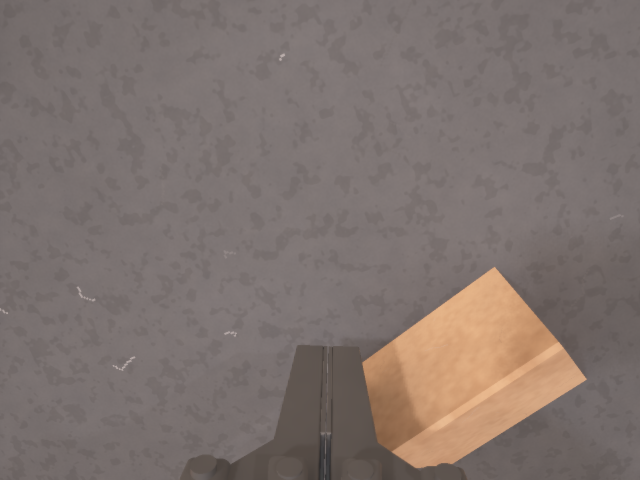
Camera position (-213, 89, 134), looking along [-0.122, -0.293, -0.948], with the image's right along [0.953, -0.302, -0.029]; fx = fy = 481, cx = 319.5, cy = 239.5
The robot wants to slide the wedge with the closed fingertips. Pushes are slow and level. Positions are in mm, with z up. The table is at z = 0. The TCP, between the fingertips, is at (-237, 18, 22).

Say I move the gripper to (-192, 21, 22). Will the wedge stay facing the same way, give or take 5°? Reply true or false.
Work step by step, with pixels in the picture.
The push goes from (327, 371) to (488, 320).
In the picture, it goes mostly right.
The center of mass is at (469, 383). Projected to the push's height, it's at (476, 397).
The push's line passes above the center of mass.
Pushing right, above the center of mass, turns it clockwise.
Answer: false
